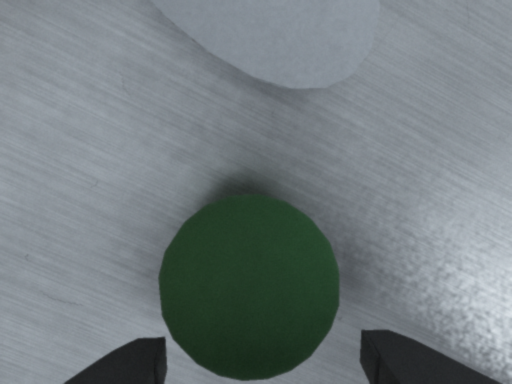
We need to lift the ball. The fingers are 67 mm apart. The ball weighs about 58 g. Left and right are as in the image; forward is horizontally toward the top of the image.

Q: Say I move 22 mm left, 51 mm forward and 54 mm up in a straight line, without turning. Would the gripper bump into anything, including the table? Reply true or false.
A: false
